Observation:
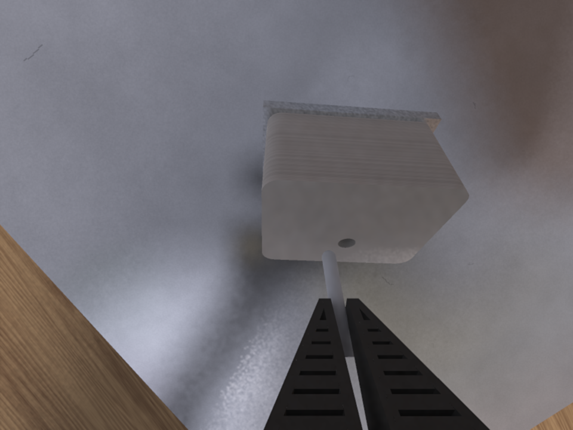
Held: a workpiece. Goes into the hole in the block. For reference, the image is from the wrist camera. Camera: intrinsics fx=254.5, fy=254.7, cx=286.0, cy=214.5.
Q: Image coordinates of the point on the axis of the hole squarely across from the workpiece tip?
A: (347, 250)

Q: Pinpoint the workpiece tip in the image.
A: (327, 251)

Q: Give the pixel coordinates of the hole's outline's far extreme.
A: (347, 247)

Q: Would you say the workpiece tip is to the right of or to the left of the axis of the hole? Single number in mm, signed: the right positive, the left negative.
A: -7.6

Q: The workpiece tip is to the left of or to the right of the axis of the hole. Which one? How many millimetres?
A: 7.6 mm left

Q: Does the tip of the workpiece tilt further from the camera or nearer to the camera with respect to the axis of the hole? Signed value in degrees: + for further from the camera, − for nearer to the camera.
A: -5

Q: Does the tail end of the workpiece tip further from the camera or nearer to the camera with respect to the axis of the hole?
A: Further

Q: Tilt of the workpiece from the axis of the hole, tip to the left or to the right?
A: Left

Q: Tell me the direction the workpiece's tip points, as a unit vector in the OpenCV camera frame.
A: [-0.06, -0.83, 0.55]

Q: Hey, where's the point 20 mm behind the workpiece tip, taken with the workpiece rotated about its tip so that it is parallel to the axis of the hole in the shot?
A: (333, 302)

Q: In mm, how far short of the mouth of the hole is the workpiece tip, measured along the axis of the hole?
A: 3.2 mm

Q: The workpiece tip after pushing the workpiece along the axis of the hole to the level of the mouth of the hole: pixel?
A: (327, 243)

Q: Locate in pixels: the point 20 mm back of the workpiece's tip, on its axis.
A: (336, 304)

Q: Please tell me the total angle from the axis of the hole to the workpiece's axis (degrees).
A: 6
